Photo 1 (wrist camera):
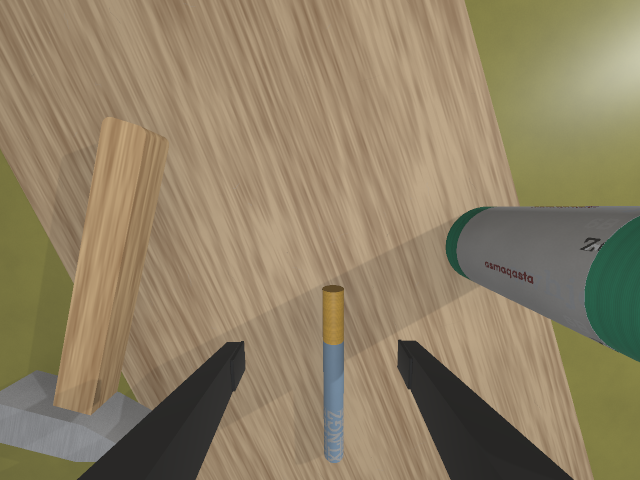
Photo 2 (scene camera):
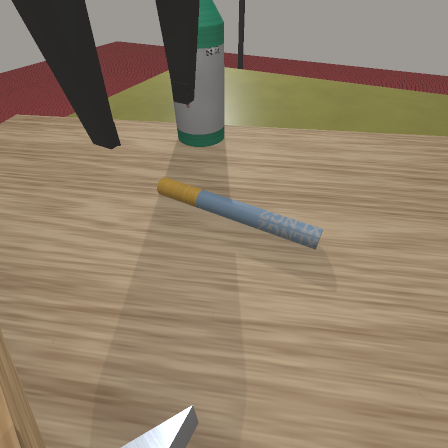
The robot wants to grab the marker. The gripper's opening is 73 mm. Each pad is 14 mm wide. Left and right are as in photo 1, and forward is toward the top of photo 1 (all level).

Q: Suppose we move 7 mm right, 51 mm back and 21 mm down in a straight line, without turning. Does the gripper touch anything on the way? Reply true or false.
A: false
